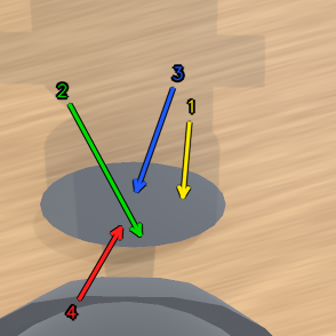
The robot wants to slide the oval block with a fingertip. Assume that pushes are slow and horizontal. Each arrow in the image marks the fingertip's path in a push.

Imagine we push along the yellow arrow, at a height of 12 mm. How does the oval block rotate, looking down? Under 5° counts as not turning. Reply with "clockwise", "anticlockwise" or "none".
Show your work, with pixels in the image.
The push goes from (189, 123) to (182, 196).
In the image, it goes mostly down.
The center of mass is at (133, 206).
The push's line passes right of the center of mass.
Pushing down, right of the center of mass, turns it clockwise.
Answer: clockwise
